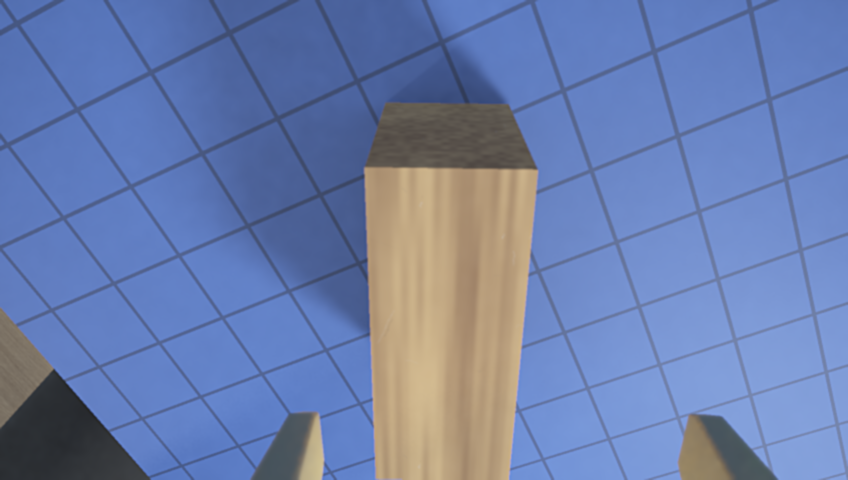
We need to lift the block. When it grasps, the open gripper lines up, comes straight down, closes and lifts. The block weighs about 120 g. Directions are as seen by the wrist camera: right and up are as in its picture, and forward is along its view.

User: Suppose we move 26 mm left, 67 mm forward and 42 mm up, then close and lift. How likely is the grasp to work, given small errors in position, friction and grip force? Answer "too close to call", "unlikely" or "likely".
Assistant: unlikely

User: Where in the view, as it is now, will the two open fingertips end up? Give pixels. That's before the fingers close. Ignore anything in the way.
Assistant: [267, 199] and [478, 199]
